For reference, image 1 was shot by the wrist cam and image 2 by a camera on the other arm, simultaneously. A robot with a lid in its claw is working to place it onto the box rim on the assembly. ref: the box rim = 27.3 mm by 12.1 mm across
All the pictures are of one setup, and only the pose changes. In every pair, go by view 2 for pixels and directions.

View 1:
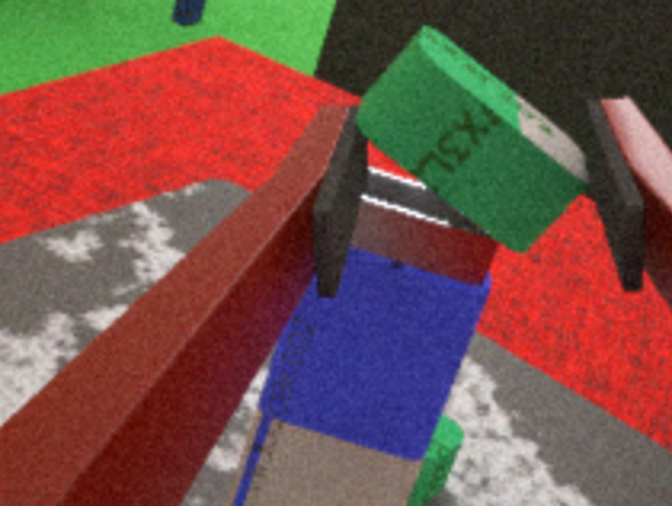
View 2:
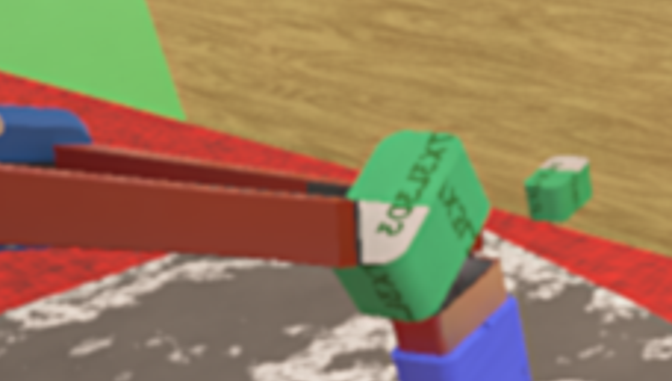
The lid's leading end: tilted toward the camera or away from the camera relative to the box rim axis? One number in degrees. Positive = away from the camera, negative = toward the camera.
17

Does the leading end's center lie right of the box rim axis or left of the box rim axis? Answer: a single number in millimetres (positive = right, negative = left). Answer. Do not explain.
-2.8

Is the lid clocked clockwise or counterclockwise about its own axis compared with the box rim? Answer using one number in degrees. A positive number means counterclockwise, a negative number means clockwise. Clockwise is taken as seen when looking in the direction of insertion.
0

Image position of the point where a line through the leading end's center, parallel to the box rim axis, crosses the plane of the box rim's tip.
[431, 285]

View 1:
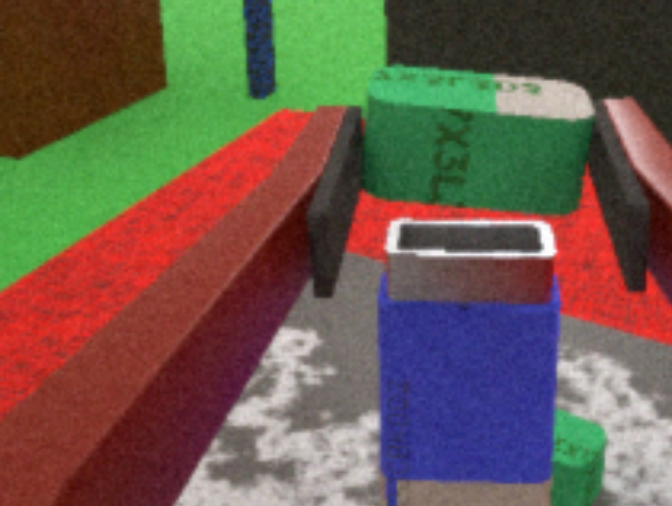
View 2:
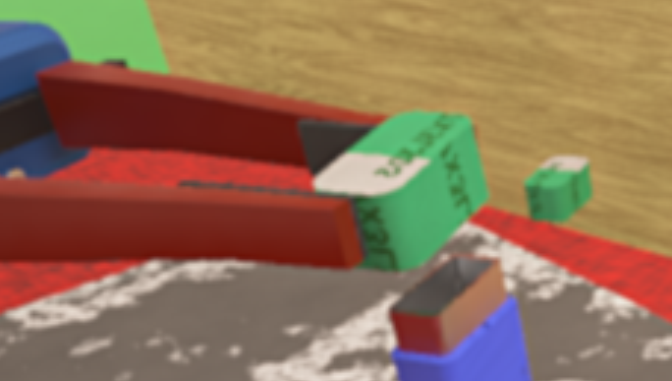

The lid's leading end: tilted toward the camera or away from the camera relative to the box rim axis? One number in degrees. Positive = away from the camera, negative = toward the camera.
4

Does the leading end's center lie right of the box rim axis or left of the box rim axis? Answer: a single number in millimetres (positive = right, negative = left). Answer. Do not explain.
-3.0

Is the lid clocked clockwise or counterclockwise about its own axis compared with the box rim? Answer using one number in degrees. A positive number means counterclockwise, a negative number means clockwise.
0

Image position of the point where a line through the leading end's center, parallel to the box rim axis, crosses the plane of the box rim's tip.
[429, 281]

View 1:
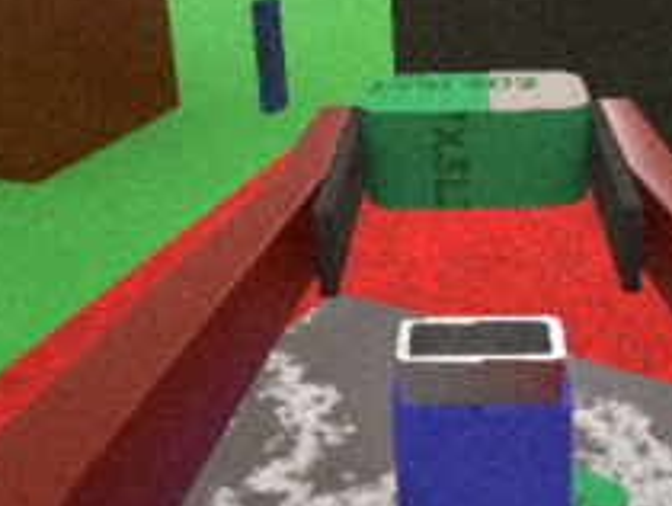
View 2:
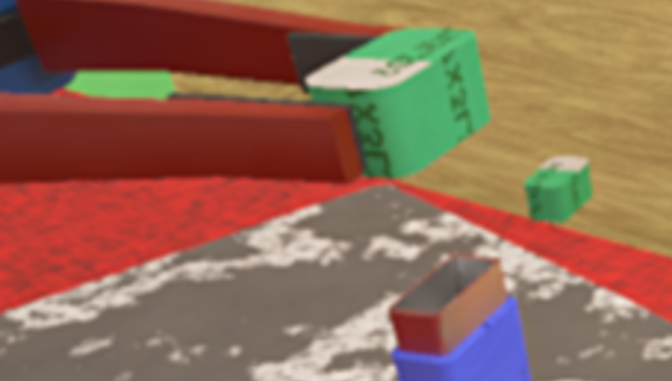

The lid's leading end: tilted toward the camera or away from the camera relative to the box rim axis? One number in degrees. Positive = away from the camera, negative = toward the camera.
0

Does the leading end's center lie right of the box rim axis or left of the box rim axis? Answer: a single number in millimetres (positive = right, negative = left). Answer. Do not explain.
0.0

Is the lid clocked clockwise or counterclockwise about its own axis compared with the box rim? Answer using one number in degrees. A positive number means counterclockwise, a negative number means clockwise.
0

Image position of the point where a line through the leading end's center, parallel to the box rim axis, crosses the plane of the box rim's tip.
[445, 283]

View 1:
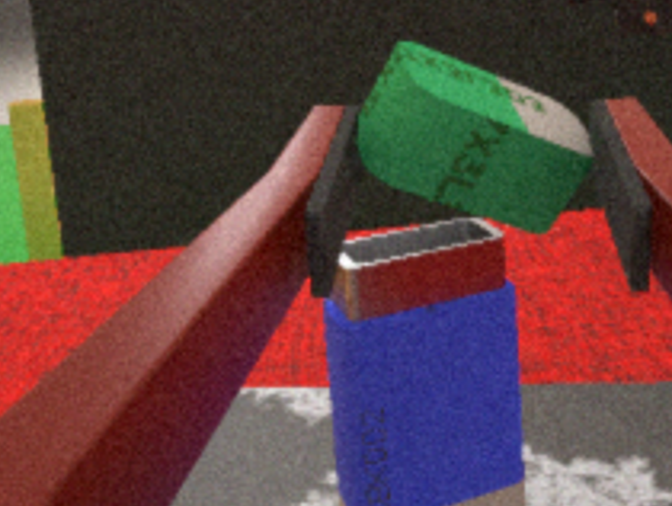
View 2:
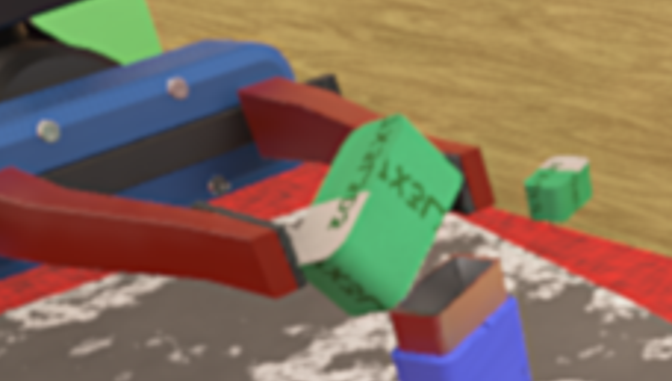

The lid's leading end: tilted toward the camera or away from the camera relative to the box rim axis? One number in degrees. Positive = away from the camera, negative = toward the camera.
8

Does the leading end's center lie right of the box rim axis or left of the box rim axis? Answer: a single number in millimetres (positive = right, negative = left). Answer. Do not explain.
-5.9

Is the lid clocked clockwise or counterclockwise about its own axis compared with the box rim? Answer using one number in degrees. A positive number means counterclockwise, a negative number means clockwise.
-7

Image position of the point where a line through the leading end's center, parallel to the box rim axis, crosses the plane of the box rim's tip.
[417, 294]

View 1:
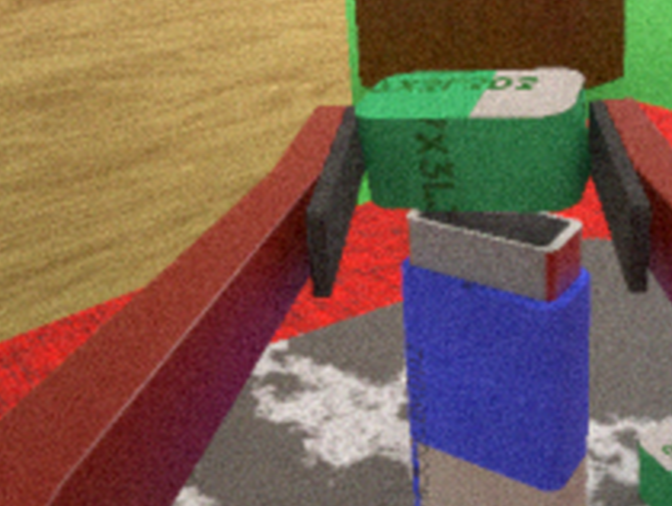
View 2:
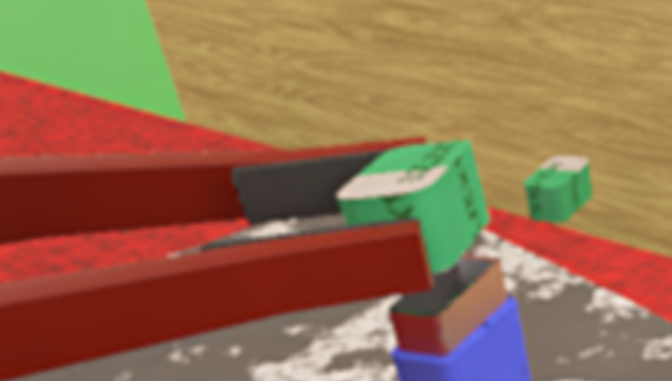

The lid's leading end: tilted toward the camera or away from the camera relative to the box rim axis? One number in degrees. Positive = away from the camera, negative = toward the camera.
-6

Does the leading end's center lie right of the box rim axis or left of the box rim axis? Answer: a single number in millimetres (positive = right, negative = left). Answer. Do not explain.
-1.6

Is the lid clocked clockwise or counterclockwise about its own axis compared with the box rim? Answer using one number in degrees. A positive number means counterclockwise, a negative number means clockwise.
15

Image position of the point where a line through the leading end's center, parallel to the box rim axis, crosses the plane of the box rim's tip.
[436, 281]

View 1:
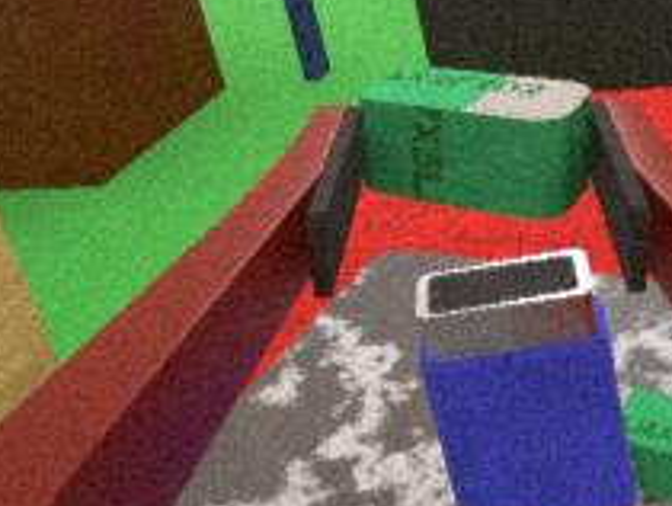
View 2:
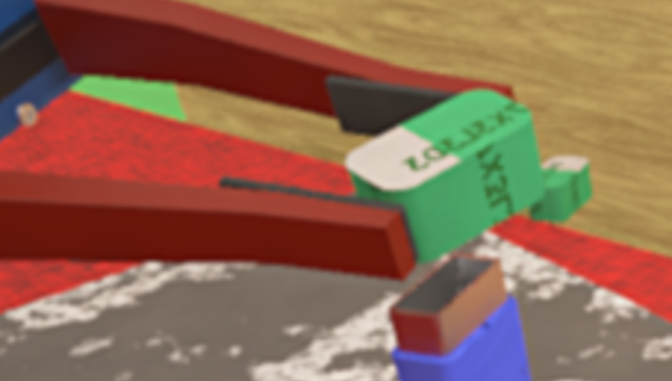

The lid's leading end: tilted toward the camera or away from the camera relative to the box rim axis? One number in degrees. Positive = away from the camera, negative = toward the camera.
10

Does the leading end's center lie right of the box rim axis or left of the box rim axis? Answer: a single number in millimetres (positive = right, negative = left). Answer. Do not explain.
5.6

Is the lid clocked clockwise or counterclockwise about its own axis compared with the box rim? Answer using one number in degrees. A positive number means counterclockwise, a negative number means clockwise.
-24

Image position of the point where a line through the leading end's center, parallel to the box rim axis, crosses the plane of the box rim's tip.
[474, 284]
